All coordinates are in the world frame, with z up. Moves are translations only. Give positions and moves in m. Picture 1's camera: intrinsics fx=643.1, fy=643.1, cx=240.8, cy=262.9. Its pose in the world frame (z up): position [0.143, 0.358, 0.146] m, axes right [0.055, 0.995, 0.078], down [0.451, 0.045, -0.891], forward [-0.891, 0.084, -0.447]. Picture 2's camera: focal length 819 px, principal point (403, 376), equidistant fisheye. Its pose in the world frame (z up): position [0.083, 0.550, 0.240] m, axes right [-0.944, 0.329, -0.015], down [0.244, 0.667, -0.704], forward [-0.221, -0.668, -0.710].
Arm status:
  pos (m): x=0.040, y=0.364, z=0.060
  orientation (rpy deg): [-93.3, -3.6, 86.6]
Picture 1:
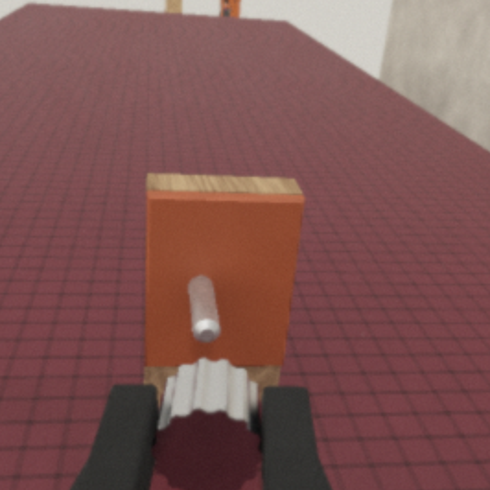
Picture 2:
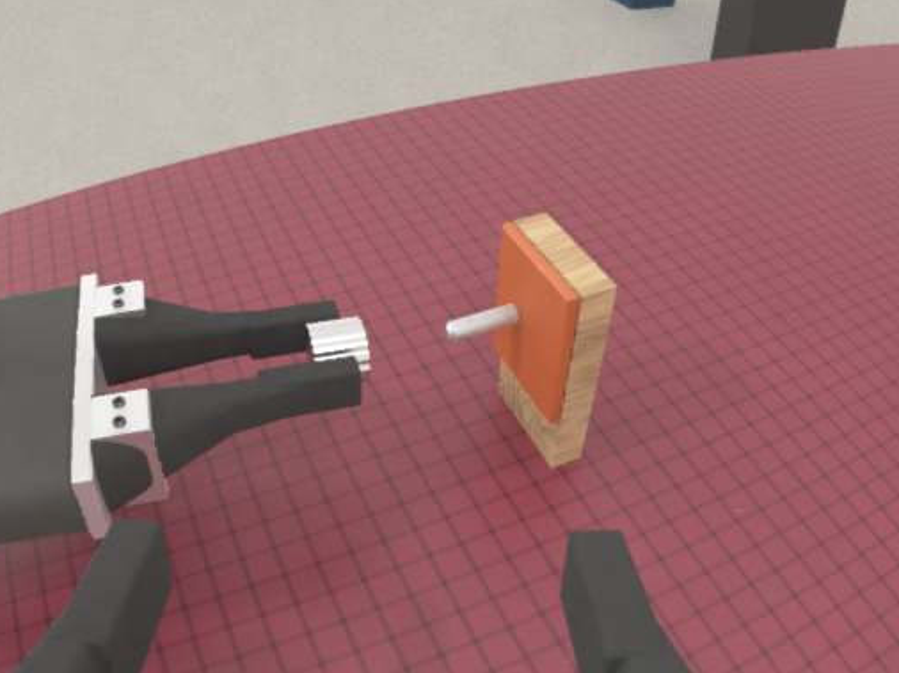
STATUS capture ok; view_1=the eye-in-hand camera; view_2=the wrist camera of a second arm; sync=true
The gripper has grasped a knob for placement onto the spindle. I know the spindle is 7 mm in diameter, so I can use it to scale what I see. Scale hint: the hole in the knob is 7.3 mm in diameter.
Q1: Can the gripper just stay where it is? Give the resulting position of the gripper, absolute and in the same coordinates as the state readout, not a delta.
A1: x=0.040, y=0.364, z=0.060
